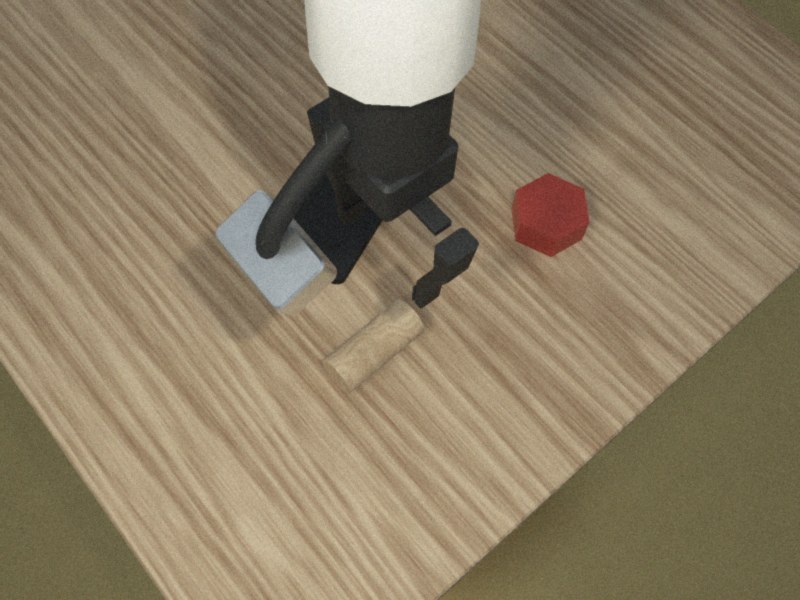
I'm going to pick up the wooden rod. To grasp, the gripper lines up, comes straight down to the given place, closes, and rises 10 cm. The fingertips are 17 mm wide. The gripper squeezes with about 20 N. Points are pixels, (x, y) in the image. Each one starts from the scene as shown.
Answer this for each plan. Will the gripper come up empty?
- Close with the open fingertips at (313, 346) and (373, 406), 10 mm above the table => No
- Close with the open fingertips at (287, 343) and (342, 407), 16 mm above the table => Yes
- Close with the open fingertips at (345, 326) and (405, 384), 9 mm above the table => No
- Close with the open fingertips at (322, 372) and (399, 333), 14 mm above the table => Yes
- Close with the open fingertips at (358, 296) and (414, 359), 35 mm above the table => Yes
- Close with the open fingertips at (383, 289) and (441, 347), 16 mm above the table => No
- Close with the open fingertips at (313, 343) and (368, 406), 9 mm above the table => No
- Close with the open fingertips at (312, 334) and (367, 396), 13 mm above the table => No
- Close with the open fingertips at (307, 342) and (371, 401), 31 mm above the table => Yes
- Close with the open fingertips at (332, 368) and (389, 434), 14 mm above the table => Yes
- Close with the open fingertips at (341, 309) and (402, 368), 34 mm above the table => Yes
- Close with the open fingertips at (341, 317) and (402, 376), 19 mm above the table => No
